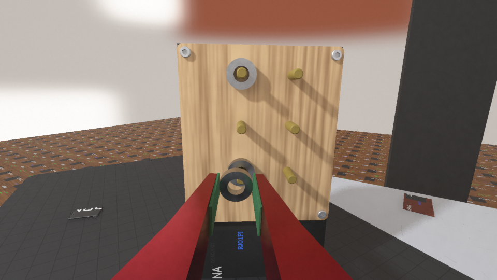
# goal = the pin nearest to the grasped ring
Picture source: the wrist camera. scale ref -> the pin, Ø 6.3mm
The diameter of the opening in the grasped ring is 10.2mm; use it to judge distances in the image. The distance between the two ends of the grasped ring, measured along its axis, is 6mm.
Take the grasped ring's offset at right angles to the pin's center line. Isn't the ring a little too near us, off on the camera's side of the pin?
Yes
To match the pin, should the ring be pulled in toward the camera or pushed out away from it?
Pushed out
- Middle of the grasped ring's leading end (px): (236, 182)
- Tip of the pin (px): (241, 180)
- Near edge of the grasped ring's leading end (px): (235, 167)
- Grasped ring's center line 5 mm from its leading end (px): (236, 186)
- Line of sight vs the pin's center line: 23°
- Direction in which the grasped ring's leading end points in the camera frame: [-0.06, -0.29, 0.95]
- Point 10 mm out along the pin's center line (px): (241, 186)
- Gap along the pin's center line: 11.6 mm
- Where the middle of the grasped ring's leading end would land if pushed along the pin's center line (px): (236, 175)
